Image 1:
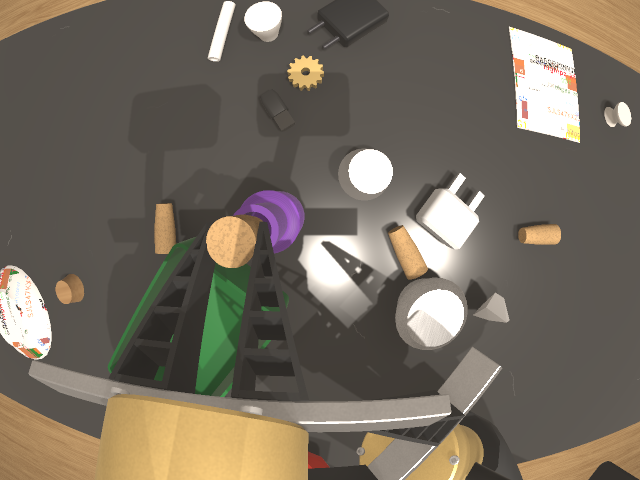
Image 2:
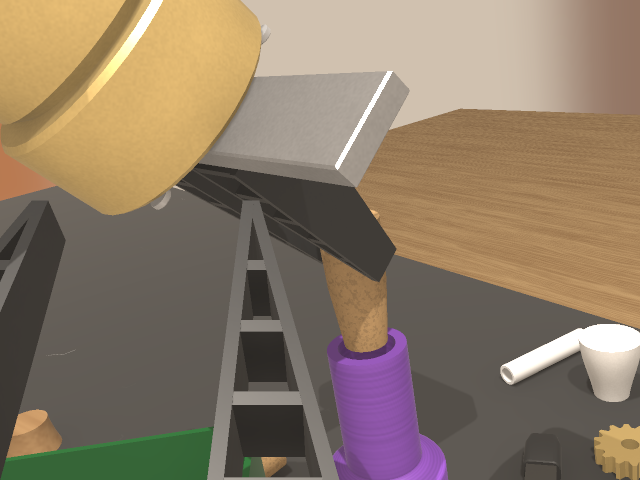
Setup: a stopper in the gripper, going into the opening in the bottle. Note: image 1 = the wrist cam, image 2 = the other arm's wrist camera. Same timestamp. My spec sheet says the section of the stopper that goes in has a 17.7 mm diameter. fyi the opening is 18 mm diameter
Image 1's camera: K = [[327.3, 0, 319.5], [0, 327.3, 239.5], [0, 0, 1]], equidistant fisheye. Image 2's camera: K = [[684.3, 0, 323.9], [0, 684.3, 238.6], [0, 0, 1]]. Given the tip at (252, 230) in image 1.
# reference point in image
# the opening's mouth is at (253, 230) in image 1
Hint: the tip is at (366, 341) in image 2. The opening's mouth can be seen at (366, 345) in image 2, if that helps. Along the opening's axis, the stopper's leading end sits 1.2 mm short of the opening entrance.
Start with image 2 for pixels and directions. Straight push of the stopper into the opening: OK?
Yes. It's lined up and straight, so guide it straight in.
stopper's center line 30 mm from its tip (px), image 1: (237, 238)
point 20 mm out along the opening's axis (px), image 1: (243, 235)
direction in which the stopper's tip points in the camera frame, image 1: [0.00, -0.14, 0.99]
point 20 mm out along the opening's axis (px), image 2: (357, 285)
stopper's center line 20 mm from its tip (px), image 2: (356, 282)
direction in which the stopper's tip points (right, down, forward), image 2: [0.16, 0.93, 0.32]
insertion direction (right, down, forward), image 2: [0.16, 0.93, 0.32]
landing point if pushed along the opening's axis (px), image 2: (366, 344)
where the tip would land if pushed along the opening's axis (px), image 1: (253, 230)
